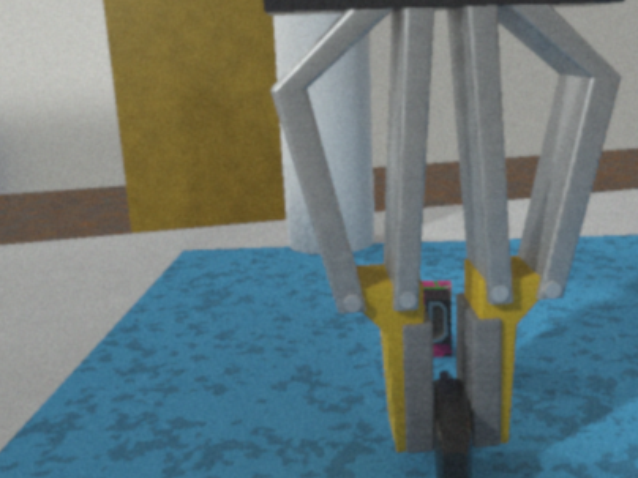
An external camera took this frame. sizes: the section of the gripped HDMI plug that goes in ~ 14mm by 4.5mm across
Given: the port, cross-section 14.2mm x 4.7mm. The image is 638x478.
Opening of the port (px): (438, 322)
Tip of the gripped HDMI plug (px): (446, 390)
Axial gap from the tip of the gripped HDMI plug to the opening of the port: 53.2 mm
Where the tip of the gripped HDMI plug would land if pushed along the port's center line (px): (438, 330)
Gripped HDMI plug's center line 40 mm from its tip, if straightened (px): (454, 456)
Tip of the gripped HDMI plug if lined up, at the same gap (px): (446, 381)
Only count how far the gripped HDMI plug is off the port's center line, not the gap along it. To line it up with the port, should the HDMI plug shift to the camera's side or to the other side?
the camera's side
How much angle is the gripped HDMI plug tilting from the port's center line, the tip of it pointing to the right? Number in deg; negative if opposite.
0
